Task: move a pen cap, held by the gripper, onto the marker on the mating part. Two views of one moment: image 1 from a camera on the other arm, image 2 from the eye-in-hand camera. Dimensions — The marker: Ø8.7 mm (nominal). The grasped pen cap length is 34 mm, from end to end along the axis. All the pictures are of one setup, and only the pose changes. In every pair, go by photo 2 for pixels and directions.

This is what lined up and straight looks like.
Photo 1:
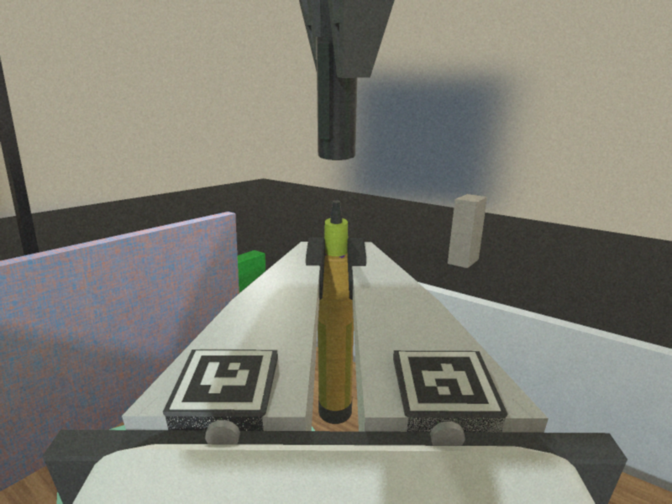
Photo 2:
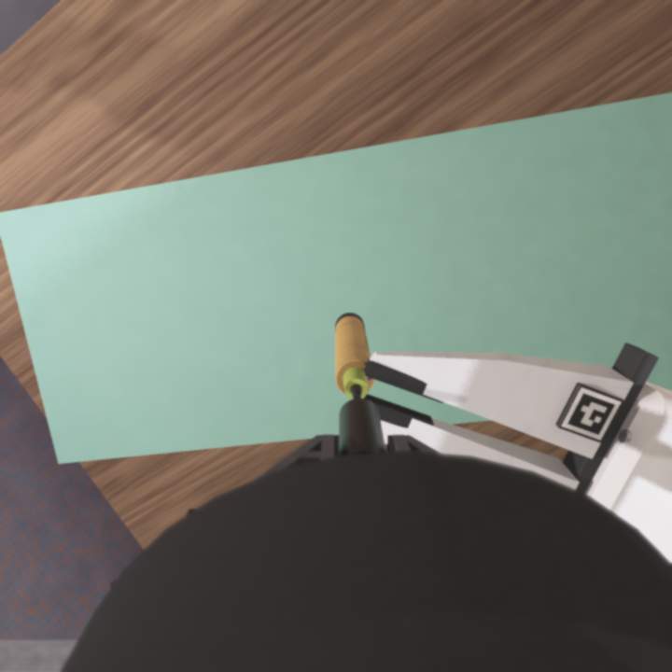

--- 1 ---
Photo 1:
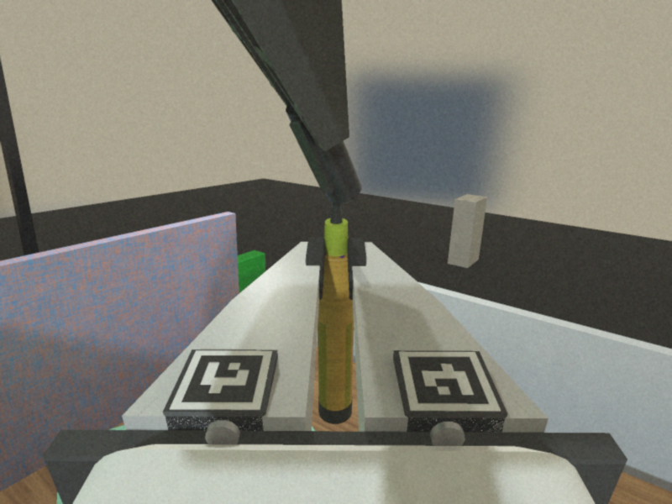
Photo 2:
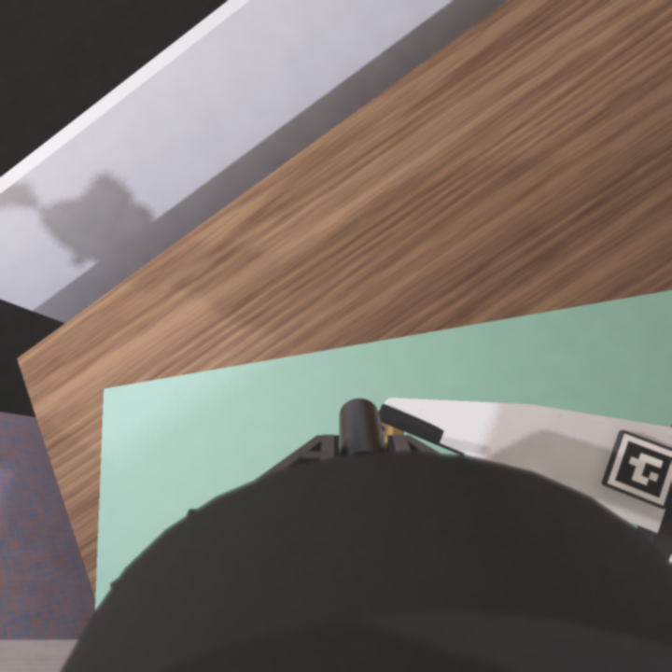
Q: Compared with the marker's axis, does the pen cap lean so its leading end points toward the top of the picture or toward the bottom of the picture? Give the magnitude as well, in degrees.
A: up, 26 deg
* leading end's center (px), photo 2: x=359, y=416
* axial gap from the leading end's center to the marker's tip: 0.29 cm
